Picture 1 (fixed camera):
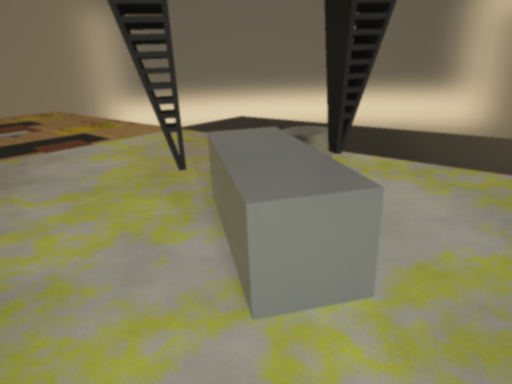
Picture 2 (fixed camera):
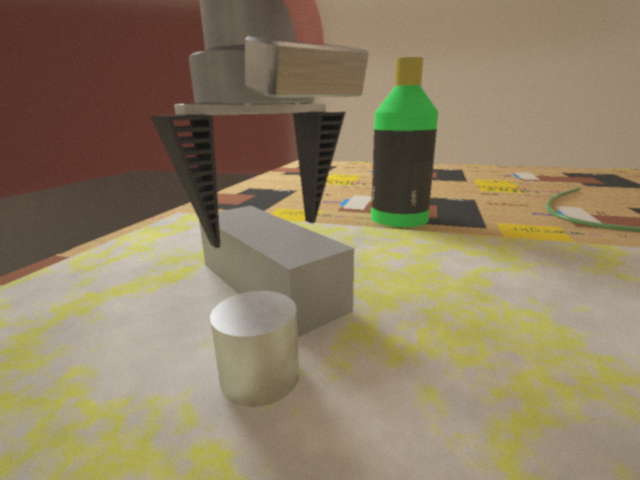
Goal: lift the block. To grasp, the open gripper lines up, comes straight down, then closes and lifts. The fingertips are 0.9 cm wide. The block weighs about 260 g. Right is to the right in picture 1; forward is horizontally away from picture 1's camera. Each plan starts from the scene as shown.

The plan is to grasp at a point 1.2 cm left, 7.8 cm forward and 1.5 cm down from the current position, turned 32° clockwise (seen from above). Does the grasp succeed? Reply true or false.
false

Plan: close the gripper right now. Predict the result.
It's held firmly, and lifts cleanly.

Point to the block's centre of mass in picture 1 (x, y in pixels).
(267, 191)

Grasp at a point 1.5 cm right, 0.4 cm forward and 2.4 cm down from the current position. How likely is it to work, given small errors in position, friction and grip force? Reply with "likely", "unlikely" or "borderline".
borderline

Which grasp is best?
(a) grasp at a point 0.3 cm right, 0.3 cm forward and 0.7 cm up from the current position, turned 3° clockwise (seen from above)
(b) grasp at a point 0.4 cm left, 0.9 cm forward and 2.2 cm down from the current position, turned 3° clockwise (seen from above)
(b)

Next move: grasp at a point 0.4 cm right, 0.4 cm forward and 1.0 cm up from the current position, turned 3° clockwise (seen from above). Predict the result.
The fingers miss it, and close on air.

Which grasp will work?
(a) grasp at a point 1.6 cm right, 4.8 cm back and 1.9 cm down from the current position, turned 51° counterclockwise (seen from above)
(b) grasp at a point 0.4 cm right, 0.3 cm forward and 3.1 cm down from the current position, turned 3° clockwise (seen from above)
(b)

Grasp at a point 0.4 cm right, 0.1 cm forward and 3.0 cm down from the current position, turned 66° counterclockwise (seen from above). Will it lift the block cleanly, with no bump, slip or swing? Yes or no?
No

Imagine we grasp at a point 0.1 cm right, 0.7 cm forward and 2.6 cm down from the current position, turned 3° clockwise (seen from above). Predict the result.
It's held firmly, and lifts cleanly.

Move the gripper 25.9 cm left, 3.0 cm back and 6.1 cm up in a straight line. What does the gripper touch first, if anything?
The block
